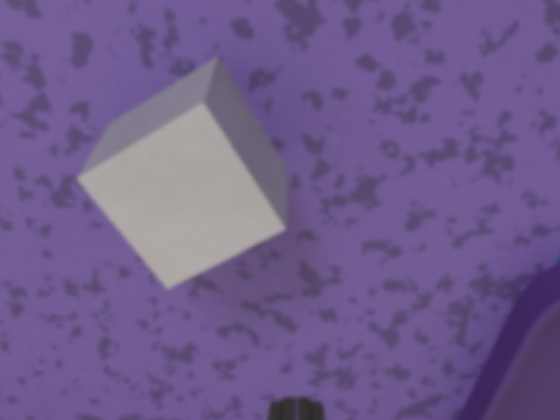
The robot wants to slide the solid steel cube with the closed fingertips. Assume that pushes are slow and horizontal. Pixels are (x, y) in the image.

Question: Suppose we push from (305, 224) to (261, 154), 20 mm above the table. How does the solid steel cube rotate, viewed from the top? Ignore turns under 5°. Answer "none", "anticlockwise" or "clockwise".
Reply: anticlockwise
